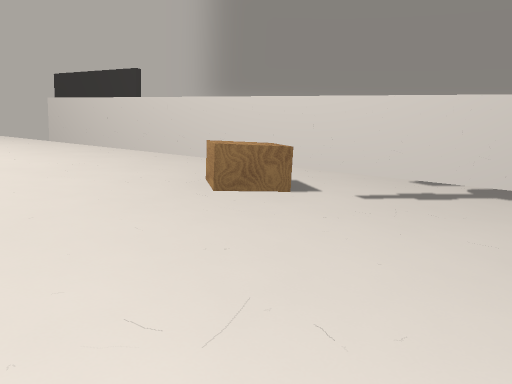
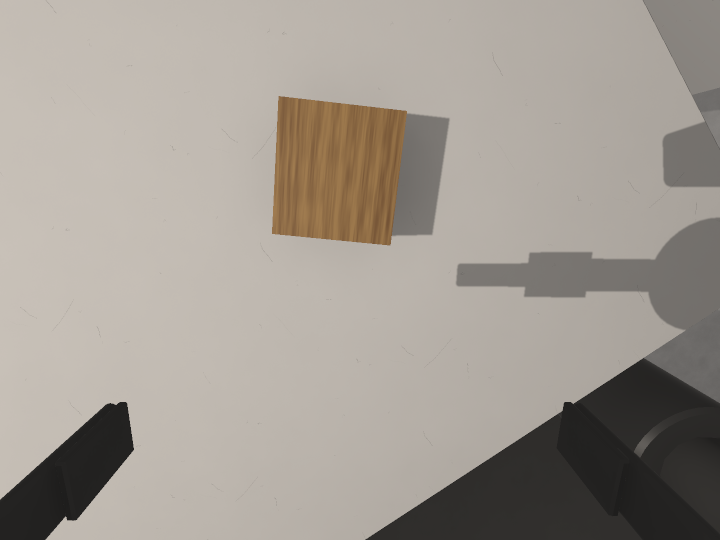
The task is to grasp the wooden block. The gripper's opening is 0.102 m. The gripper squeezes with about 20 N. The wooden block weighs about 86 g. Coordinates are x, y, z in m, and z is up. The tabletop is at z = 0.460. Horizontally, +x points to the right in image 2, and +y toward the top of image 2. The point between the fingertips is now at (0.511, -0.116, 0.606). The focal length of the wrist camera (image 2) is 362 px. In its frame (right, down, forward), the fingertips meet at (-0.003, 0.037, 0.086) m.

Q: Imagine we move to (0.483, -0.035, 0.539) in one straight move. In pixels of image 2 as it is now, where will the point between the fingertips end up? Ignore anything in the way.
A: (271, 113)

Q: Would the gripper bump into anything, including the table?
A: No

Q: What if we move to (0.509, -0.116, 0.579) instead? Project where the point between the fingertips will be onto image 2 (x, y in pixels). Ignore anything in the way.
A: (342, 369)

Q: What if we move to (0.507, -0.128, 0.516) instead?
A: (340, 328)

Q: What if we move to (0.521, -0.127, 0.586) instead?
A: (381, 414)
